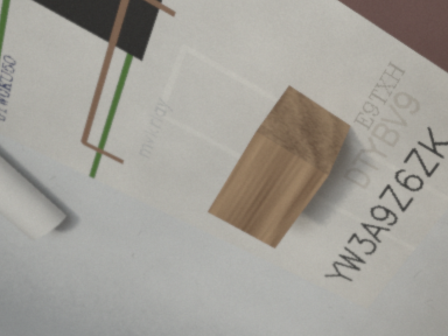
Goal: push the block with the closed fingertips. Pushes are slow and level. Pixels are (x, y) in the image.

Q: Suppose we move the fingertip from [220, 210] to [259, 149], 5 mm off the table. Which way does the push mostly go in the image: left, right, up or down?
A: up

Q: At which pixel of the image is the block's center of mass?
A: [282, 167]

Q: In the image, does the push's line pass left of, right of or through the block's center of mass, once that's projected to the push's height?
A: Left of it

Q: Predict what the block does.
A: It slides, and turns clockwise by about 15° (seen from above).
